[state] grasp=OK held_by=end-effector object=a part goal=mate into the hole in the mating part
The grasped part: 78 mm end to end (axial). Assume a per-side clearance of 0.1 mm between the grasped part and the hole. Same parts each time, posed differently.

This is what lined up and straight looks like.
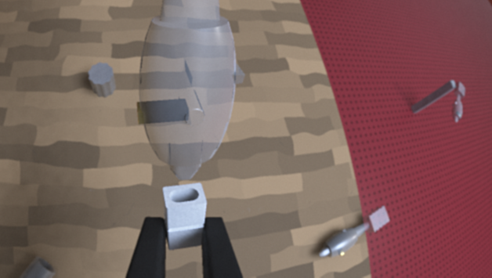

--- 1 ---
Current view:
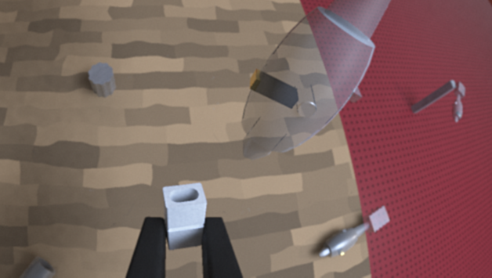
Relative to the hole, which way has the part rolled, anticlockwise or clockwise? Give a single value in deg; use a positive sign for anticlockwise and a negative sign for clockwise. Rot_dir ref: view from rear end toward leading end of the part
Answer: -22.1
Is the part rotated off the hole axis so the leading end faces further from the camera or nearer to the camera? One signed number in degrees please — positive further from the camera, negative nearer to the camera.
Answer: 5.9
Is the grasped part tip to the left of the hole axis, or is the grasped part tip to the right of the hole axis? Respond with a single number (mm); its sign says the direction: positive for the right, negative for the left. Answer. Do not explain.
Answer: 14
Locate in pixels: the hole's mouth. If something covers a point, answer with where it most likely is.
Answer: (184, 195)

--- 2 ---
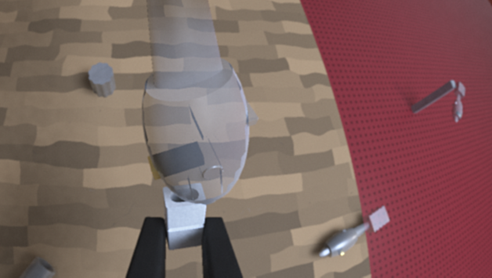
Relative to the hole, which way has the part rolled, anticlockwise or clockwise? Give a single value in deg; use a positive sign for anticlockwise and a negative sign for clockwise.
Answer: 5.7
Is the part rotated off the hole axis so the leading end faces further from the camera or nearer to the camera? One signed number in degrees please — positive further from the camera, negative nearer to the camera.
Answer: 11.0
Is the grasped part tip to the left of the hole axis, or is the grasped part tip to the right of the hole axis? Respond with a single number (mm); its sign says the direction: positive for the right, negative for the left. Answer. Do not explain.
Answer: 6
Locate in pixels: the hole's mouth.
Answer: (184, 195)

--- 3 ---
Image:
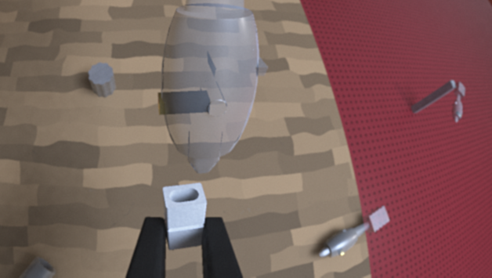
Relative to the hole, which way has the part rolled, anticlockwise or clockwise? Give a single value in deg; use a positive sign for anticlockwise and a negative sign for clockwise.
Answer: -2.8
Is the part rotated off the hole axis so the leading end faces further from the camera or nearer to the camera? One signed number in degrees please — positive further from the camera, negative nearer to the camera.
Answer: 0.4
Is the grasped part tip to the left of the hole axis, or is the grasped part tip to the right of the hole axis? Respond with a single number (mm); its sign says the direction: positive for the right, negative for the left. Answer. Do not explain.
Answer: 4
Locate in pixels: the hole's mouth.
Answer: (184, 195)

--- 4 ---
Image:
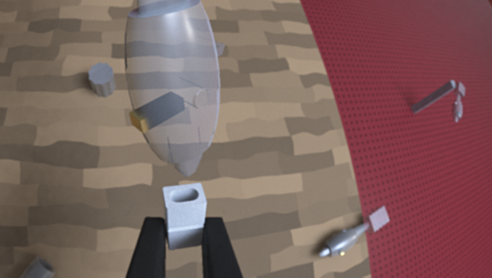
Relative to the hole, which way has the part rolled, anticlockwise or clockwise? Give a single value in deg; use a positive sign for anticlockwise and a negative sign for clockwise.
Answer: 30.2
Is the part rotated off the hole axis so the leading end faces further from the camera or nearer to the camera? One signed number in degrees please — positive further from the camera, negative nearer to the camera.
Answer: -0.4
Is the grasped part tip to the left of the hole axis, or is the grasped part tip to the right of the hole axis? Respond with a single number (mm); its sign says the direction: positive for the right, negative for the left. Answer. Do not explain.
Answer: 1
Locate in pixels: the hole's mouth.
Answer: (184, 195)

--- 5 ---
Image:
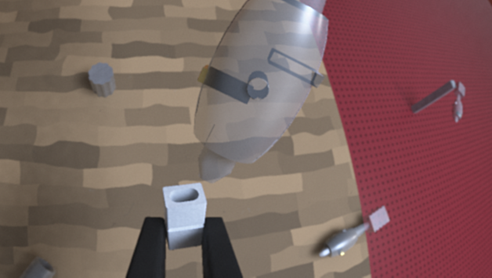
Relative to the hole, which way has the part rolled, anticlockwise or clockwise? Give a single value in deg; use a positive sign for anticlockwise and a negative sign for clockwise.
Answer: -27.7
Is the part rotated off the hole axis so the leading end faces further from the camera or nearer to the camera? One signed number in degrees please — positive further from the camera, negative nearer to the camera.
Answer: -12.8
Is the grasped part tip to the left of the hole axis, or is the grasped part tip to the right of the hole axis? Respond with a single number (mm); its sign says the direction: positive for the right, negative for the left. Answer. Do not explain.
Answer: 5
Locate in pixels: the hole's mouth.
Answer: (184, 195)

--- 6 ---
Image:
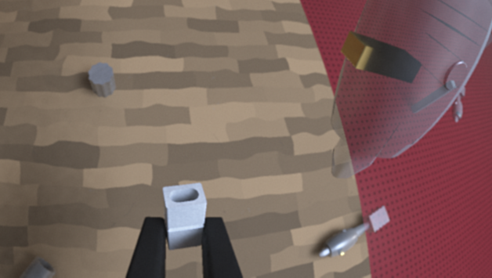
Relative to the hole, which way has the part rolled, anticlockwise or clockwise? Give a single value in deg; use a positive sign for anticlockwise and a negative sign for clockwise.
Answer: -10.0
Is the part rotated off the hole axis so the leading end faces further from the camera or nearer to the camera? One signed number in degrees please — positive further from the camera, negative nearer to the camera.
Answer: 0.7
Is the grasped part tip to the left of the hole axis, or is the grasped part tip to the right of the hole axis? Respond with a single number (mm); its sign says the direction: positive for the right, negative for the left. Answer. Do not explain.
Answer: 29
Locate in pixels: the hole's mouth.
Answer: (184, 195)

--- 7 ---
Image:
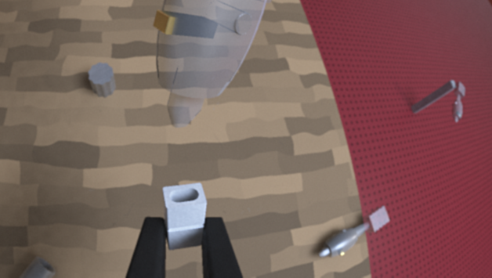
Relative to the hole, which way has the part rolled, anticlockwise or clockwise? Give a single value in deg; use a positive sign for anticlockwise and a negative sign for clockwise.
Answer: 24.3
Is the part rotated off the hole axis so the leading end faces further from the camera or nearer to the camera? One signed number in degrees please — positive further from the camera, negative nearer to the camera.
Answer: -6.3
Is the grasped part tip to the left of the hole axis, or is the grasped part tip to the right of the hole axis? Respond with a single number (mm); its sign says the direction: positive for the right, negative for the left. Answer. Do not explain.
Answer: -1
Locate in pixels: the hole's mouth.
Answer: (184, 195)
